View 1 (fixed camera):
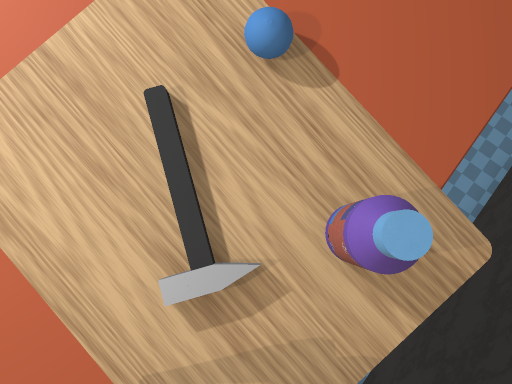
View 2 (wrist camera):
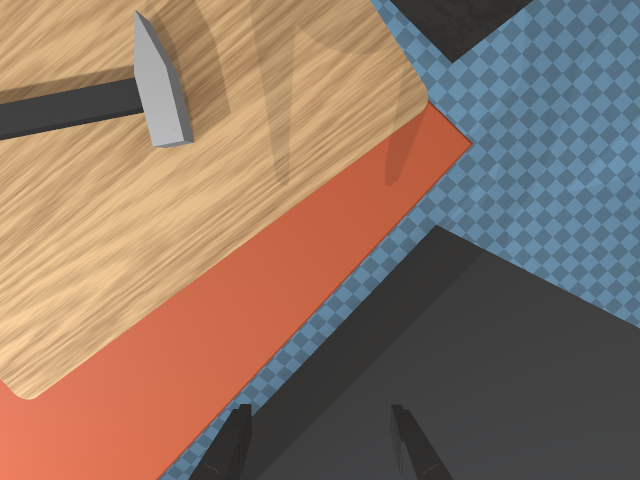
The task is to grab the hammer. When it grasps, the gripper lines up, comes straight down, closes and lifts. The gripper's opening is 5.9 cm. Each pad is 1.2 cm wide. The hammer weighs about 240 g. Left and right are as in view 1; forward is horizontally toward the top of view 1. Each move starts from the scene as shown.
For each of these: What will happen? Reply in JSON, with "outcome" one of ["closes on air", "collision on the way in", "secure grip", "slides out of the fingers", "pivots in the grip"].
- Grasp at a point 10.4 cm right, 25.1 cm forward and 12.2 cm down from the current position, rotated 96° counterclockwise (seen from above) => {"outcome": "pivots in the grip"}
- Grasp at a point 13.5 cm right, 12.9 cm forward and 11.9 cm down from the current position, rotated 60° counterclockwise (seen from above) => {"outcome": "collision on the way in"}
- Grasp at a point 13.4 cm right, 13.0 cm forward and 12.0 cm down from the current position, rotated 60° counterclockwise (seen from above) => {"outcome": "collision on the way in"}
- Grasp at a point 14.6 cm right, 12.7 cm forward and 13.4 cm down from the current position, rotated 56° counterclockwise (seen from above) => {"outcome": "collision on the way in"}
